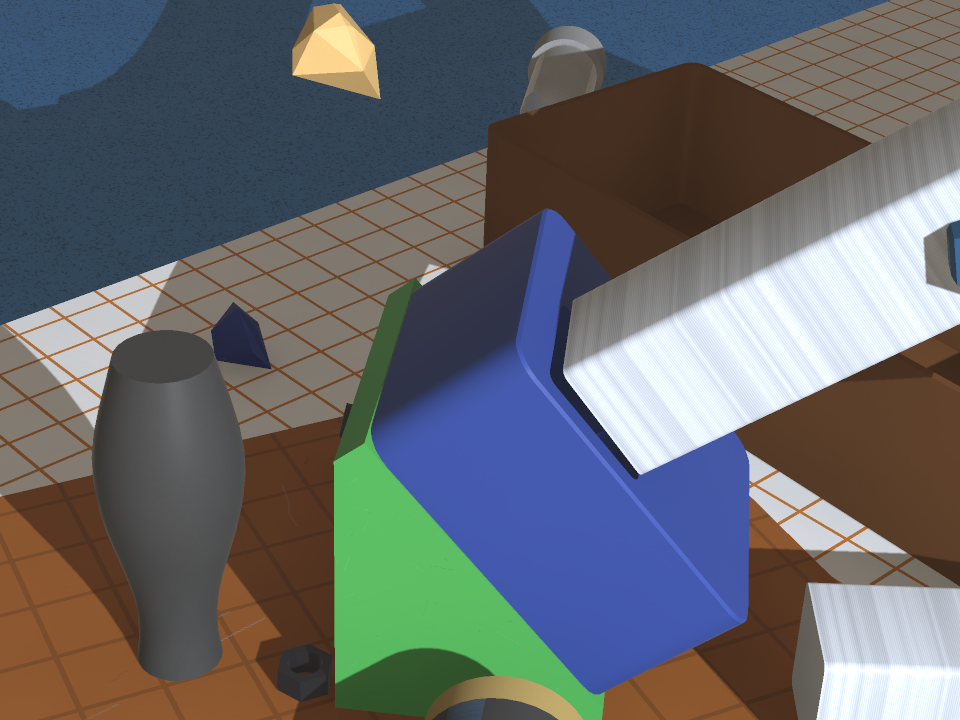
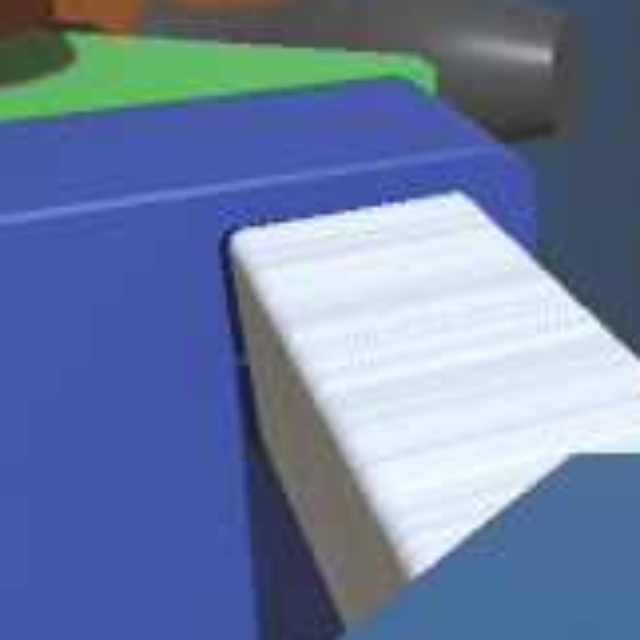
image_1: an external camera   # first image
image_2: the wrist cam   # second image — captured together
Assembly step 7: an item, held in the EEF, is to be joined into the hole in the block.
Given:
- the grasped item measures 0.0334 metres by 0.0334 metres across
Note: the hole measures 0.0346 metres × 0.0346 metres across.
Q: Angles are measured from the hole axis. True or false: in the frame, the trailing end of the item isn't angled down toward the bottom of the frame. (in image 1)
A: False
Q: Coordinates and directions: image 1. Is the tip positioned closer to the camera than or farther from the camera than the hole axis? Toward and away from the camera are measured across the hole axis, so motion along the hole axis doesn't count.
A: Closer
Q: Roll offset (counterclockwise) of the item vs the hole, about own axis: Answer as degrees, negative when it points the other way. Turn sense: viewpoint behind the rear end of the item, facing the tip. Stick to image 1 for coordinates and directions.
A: 2
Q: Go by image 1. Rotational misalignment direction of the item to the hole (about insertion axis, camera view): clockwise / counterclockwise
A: counterclockwise
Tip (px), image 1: (607, 385)
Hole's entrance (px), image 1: (599, 391)
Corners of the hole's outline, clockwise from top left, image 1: (561, 301), (645, 403), (637, 484), (548, 377)
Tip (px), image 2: (366, 322)
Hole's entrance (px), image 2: (355, 324)
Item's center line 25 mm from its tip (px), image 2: (417, 396)
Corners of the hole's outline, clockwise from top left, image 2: (216, 230), (463, 191), (474, 405), (247, 457)
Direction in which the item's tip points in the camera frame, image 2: [-0.43, -0.40, 0.81]
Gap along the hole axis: 3.1 mm
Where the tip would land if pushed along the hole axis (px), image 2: (360, 314)
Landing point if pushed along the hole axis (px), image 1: (596, 391)
